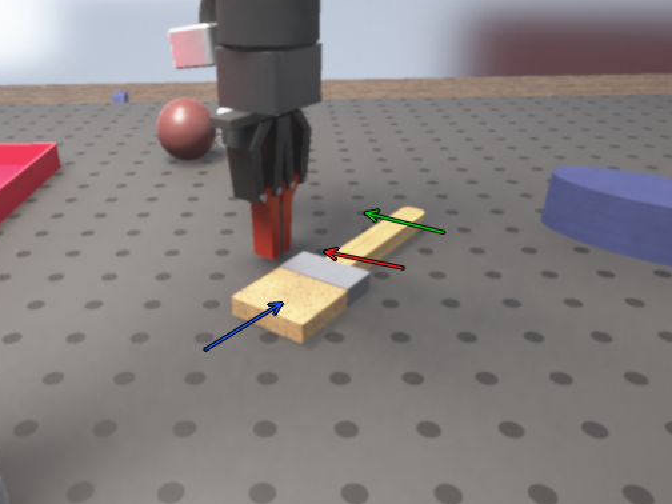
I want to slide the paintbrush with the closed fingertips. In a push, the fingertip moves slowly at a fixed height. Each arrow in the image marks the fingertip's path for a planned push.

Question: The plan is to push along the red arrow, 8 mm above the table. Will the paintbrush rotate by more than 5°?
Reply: Yes.
